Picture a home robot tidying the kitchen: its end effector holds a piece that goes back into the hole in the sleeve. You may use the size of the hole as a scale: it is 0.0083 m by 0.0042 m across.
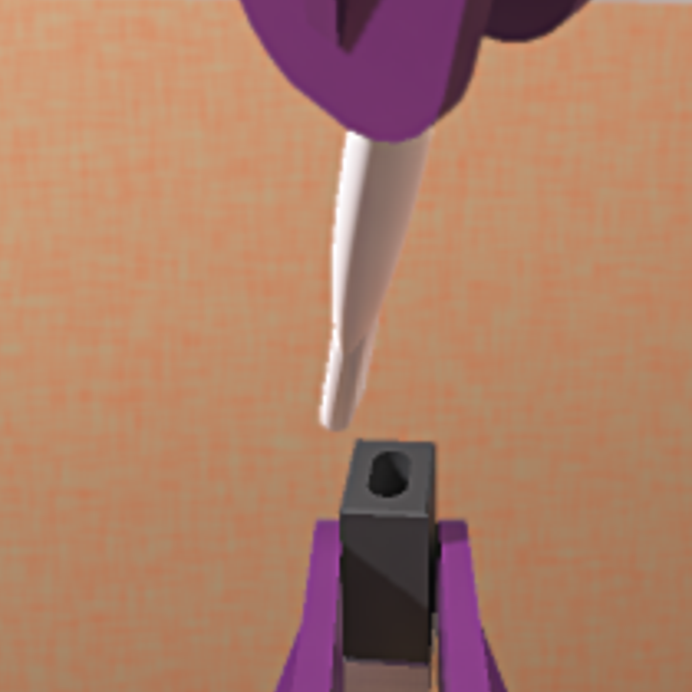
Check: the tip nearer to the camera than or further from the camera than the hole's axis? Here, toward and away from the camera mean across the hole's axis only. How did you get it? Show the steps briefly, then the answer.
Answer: Tip at (342, 403), hole at (389, 473)
Gap along the axis ≈ 1.9 mm
Pushed straight in, it lands at (343, 417)
Its miss has a component of 57.3 px further from the camera
Scale that way ≈ 5.12 px/mm
Offset = 57.3 / 5.12 = 11.2 mm
Final answer: further
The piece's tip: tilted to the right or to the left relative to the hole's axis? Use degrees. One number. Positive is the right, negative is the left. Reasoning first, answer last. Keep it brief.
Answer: Tip at (342, 403)
30 mm back along its center line: (368, 258)
If it were straight, that would be at (334, 158)
The difference has a component of 32.3 px to the right
At about 9.97 px/mm, that's 32.3 / 9.97 = 3.2 mm
Its rear end leans asin(3.2 / 30) = 6° that way, so its tip points to the left
Final answer: -6
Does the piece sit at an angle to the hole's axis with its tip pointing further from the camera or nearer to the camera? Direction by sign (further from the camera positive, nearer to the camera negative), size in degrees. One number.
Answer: +31
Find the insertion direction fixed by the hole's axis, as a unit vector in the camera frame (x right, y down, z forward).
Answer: [0.01, 0.93, 0.37]
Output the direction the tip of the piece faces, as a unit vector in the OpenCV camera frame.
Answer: [-0.11, 0.60, 0.79]
